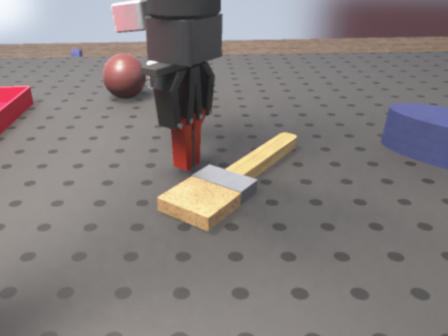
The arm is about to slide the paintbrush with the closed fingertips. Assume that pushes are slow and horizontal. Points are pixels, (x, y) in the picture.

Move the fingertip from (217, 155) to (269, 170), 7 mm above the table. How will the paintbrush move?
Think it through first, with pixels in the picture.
In the picture, it goes mostly right.
The center of mass is at (232, 178).
The push's line passes above the center of mass.
Pushing right, above the center of mass, turns it clockwise.
Answer: It slides, and turns clockwise by about 25° (seen from above).
